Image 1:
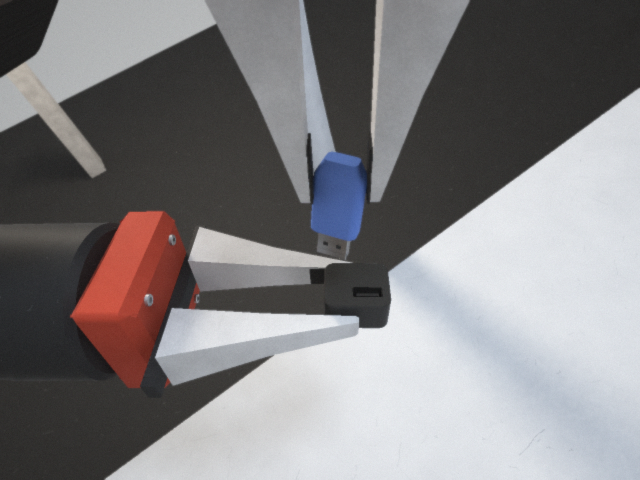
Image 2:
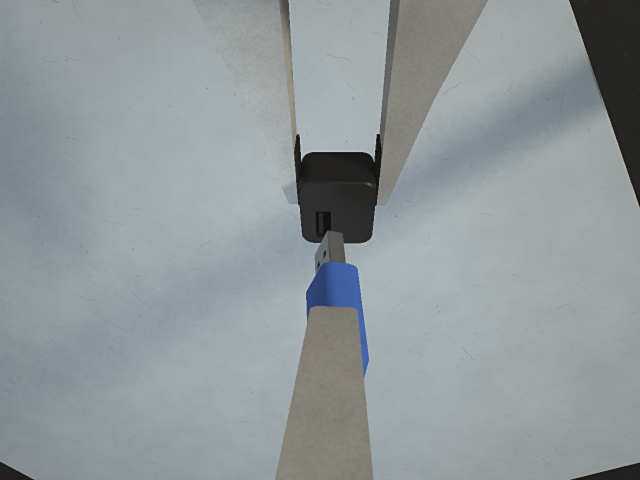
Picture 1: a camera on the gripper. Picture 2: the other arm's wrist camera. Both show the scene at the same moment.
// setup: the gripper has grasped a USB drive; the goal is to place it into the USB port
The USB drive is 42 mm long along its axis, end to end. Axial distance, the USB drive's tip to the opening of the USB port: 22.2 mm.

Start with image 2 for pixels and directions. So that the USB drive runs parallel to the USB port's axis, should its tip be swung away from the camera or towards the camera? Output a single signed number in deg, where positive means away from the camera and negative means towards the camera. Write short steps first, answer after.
Tip at (328,244)
10 mm back along its center line: (330,273)
If it were straight, that would be at (327,272)
The difference has a component of 1.7 px away from the camera
At about 2.3 px/mm, that's 1.7 / 2.3 = 0.7 mm
Its back end leans asin(0.7 / 10) = 4° that way, so its tip points towards the camera
Final answer: +4
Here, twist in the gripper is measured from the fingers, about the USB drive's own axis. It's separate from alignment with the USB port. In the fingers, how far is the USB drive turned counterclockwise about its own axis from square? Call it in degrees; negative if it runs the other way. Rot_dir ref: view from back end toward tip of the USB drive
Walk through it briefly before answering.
Across its tip, its midline runs from (320,242) to (335,245)
Square in the fingers, that would run from (320,244) to (336,243)
So it's rolled about 19° clockwise
Final answer: -19
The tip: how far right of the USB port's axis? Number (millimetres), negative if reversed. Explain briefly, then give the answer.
Tip at (328,244), USB port at (323,224)
Gap along the axis ≈ 22.2 mm
Pushed straight in, it lands at (329,191)
Its miss has a component of 5.0 px right
Scale that way ≈ 3.02 px/mm
Offset = 5.0 / 3.02 = 1.7 mm
Final answer: +1.7
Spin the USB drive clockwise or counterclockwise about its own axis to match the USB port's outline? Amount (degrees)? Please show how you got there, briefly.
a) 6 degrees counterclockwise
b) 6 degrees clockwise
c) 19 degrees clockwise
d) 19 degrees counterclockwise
Across its tip, its midline runs from (320,242) to (335,245)
Matched to the USB port, that would run from (320,244) to (336,243)
So it's rolled about 19° clockwise
Final answer: d
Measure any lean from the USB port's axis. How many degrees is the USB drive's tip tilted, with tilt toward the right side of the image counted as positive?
-5°
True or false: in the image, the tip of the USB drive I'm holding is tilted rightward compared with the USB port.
False
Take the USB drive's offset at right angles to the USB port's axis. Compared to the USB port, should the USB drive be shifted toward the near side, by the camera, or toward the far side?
Toward the far side, 15.2 mm.
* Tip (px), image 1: (332,252)
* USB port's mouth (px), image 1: (367,292)
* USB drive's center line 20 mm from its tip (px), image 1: (337,212)
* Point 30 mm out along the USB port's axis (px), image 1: (372,243)
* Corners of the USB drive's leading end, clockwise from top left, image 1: (320,245), (348,253), (345,260), (316,251)
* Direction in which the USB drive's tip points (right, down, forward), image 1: [-0.06, 0.76, 0.65]
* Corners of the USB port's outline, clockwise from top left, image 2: (315,211), (331,211), (331,237), (316,237)
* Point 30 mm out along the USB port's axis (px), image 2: (320,297)
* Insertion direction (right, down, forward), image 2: [0.03, -0.74, 0.67]
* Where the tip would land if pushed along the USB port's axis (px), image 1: (332,287)
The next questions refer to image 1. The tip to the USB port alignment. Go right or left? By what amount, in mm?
15.2 mm right
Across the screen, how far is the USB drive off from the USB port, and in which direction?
15.2 mm to the left
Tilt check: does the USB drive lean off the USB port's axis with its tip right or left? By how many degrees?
4 degrees left
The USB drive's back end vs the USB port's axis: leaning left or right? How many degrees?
4 degrees right
